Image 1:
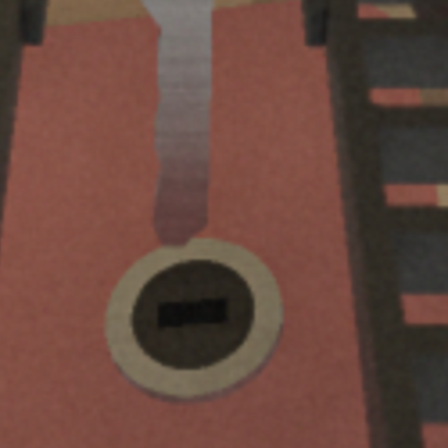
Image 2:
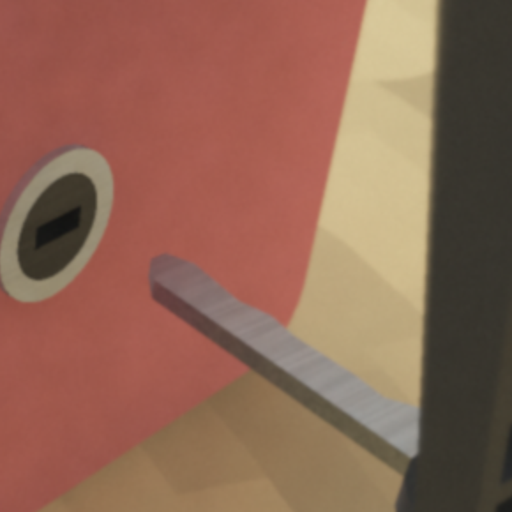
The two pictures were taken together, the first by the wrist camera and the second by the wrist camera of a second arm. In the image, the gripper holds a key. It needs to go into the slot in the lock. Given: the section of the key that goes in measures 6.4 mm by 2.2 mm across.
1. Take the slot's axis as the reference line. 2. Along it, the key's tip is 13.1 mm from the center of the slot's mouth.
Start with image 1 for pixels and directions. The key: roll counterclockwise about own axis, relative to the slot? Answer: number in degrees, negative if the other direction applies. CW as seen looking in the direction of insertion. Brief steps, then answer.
Across its leading end, its midline runs from (163, 236) to (183, 236)
Matched to the slot, that would run from (163, 236) to (183, 236)
So it's rolled about 0°
So: 0
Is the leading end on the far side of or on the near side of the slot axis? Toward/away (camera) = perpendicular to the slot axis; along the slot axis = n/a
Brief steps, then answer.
Image 1: leading end at (173, 236), slot at (193, 313)
Image 2: leading end at (156, 264), slot at (57, 227)
Let g be the gap along the axis, d the offset away from image 1's camera, and s the offset to the right in image 1
s ≈ -0.3 mm
In image 1 it looks 6.8 mm out along the axis: 0.61 g + 0.79 d = 6.8
In image 2 it looks 10.4 mm out along the axis: 0.84 g + 0.41 d - 0.36 s = 10.4
Solving: g = 12.9 mm, d = -1.4 mm
So: Near side
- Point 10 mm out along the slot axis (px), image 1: (178, 245)
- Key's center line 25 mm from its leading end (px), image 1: (174, 37)
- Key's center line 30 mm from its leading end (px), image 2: (400, 430)
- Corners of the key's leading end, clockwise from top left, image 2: (151, 258), (165, 252), (162, 271), (148, 277)
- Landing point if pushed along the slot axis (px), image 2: (59, 214)
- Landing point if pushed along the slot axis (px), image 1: (193, 326)
